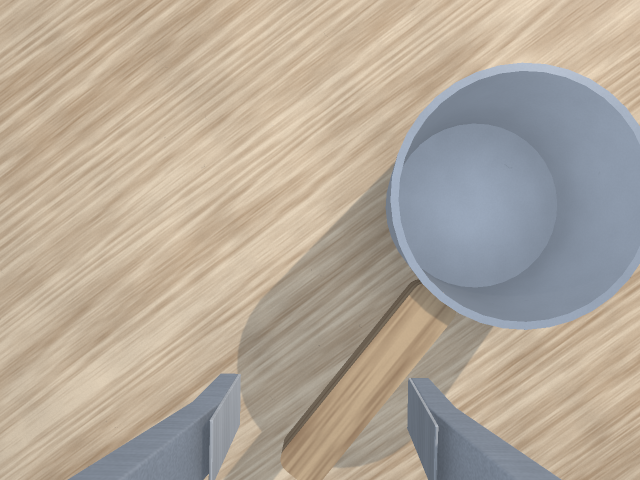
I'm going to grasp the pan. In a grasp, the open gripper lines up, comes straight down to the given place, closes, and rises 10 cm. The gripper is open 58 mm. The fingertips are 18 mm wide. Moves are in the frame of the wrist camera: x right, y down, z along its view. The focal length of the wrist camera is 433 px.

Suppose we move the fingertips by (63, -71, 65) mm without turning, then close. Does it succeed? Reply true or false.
false

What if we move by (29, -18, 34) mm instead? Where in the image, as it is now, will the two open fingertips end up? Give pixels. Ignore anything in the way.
(322, 327) and (459, 330)

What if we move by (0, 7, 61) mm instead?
(263, 368) and (382, 371)
